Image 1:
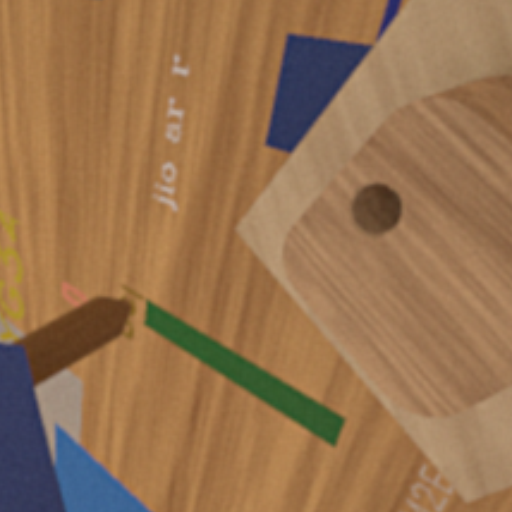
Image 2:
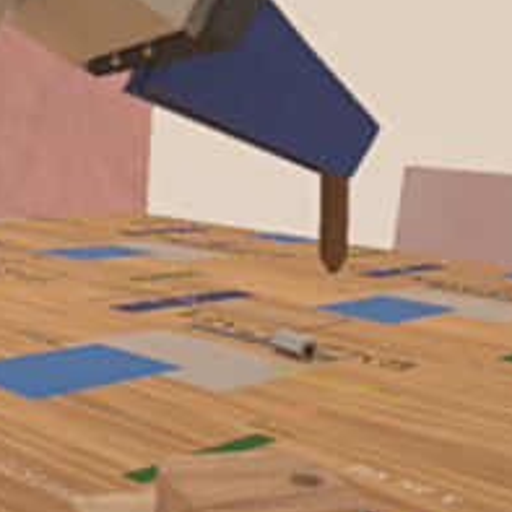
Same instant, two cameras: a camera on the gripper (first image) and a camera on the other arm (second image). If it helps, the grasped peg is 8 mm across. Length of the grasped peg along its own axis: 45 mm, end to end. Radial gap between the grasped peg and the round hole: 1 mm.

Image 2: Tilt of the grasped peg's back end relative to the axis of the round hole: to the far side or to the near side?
Near side

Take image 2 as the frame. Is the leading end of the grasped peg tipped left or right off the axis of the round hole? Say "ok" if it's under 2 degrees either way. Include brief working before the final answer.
Leading end at [333, 273]
20 mm back along its center line: [334, 199]
If it were straight, that would be at [342, 199]
The difference has a component of 8.0 px left
At about 3.76 px/mm, that's 8.0 / 3.76 = 2.1 mm
Its back end leans asin(2.1 / 20) = 6° that way, so its leading end points right
Answer: Right
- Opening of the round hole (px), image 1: [374, 209]
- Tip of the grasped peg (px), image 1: [126, 306]
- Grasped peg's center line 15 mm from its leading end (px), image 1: [60, 343]
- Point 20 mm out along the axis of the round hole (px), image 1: [304, 238]
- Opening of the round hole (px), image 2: [306, 479]
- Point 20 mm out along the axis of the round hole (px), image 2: [314, 415]
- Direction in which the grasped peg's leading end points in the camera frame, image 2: [0.06, 0.93, 0.37]
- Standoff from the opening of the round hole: 60.6 mm
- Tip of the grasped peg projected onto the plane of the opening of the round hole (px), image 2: [308, 477]
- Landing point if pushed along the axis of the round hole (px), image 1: [362, 210]

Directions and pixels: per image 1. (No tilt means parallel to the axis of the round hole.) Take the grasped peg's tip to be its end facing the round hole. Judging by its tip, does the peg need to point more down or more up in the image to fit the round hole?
down

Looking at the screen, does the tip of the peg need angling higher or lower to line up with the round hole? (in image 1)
Lower
